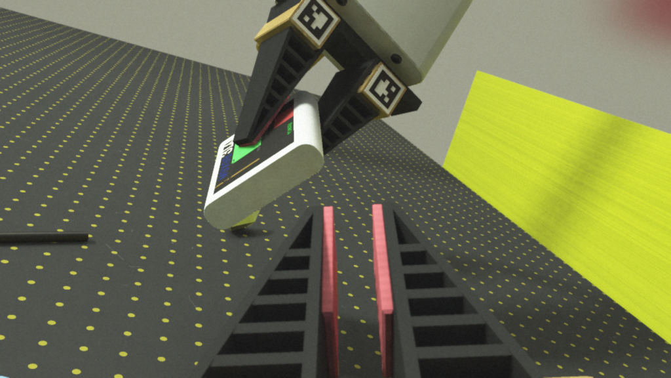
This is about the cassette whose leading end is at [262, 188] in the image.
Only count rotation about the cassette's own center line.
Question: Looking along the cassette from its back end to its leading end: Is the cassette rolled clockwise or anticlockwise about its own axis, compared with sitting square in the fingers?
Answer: Anticlockwise
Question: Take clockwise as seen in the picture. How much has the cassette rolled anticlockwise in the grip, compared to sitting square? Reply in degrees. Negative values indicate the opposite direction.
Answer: -10
